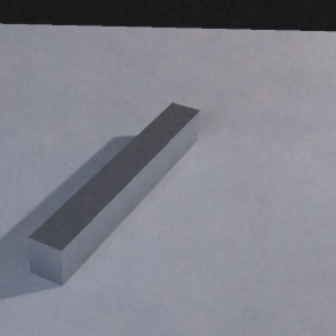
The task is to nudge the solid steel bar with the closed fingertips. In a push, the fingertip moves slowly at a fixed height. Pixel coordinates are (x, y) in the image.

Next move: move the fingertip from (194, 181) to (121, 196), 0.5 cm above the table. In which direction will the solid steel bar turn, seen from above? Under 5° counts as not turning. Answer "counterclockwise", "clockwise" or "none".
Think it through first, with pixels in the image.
In the image, it goes mostly left.
The center of mass is at (124, 182). Projected to the push's height, it's at (124, 192).
The push's line passes through the center of mass.
Pushing left, through the center of mass, slides it with almost no turn.
Answer: none
